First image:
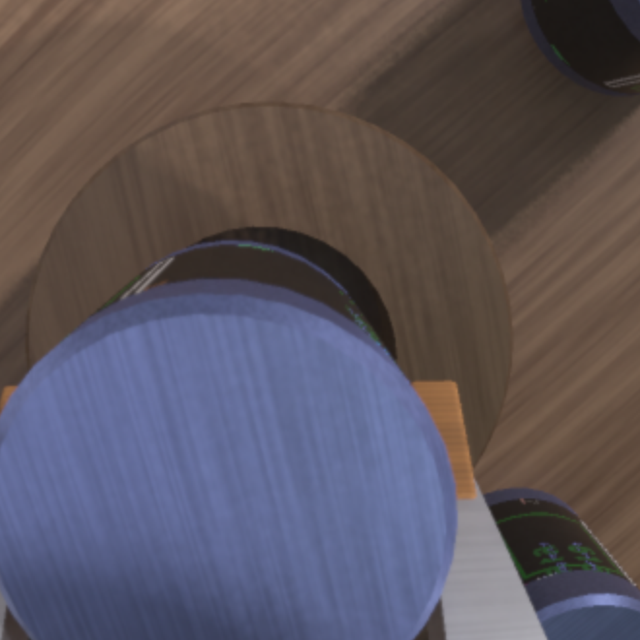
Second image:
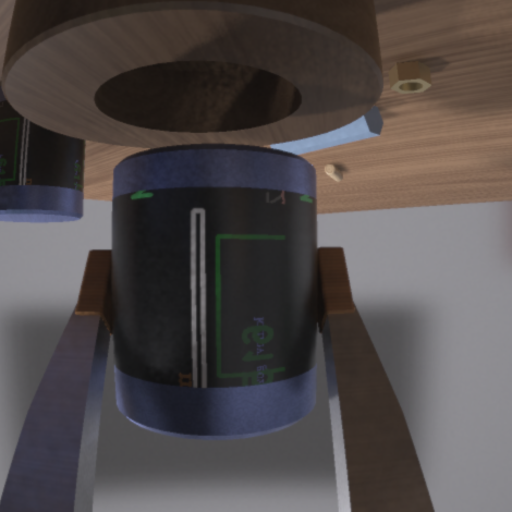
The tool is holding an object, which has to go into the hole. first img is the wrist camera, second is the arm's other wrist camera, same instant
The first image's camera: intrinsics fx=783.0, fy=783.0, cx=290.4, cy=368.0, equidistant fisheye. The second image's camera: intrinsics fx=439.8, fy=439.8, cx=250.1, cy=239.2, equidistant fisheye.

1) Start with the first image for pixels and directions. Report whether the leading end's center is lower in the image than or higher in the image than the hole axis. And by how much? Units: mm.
higher, 0.5 mm
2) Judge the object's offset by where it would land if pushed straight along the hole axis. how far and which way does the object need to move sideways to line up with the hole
5.3 mm right
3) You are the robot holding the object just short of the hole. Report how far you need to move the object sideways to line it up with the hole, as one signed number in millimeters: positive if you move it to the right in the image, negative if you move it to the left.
+5.3 mm
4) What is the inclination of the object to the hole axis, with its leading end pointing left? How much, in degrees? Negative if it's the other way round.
+1
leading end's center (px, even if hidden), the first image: (233, 385)
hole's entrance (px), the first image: (260, 364)
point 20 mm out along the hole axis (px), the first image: (259, 387)
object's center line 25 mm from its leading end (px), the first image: (229, 422)
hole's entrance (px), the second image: (198, 104)
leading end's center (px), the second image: (214, 167)
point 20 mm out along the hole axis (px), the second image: (197, 166)
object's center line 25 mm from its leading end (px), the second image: (214, 249)
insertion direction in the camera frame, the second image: [-0.01, -1.00, 0.04]
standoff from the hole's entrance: 20.4 mm
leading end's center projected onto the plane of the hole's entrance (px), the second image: (214, 104)
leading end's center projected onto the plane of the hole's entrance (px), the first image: (237, 362)
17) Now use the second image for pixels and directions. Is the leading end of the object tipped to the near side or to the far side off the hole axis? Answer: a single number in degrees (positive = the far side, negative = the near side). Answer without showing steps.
0
